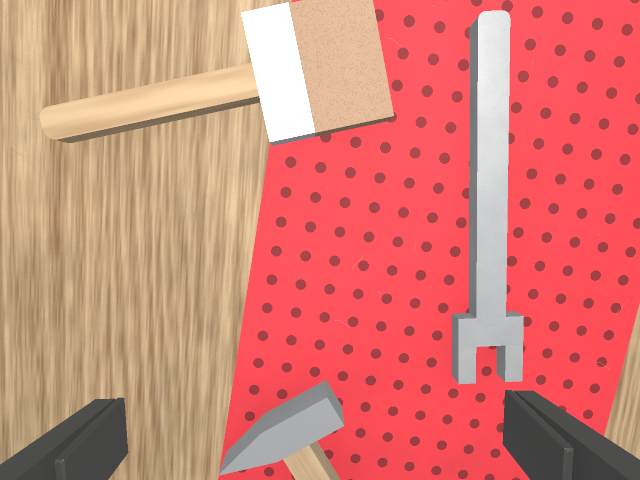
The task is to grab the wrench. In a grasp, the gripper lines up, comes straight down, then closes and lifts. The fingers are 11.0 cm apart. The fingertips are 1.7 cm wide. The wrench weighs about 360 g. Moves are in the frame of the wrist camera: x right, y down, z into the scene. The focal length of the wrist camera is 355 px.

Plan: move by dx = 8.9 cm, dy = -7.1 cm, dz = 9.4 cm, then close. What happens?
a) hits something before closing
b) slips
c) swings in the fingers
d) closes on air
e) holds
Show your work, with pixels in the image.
Open fingertips: (379, 208) and (575, 206)
Their height above the table: 1.9 cm
Way in: clear.
Between the pads: nothing. They close 0.8 cm short of it.
Answer: d

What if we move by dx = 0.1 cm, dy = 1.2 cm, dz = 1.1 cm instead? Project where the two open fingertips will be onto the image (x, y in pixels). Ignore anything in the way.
(147, 444) and (488, 436)

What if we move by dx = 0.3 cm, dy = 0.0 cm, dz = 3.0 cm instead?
(177, 383) and (469, 377)
